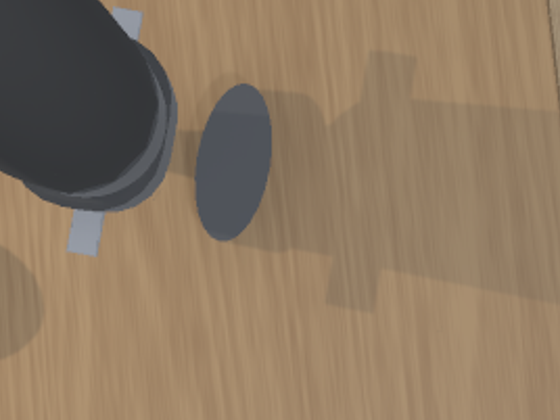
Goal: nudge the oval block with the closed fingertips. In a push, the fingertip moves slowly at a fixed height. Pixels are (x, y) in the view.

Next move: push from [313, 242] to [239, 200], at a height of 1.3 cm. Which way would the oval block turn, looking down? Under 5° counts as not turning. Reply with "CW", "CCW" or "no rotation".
CW

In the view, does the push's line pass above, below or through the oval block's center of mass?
Below it

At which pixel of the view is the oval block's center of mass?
[233, 163]

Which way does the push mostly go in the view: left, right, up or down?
left
